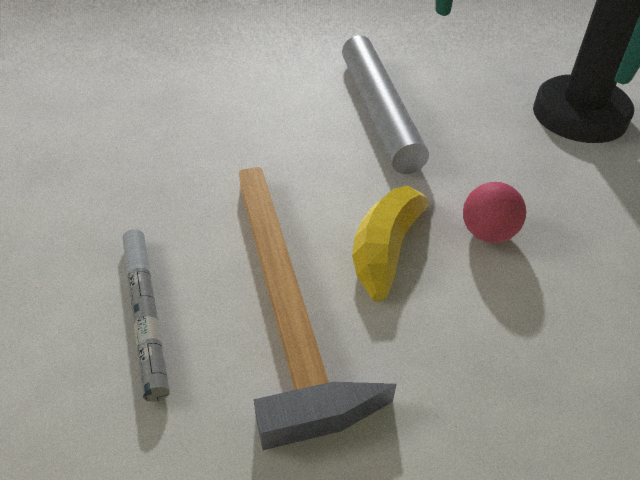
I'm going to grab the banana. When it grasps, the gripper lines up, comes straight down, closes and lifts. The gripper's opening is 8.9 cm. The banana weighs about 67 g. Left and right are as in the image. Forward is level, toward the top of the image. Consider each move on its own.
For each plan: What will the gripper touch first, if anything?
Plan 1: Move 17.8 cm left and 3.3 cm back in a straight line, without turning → Nothing
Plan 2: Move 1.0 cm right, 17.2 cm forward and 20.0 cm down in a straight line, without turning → The solid steel rod
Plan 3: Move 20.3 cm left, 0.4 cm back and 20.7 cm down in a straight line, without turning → The marker
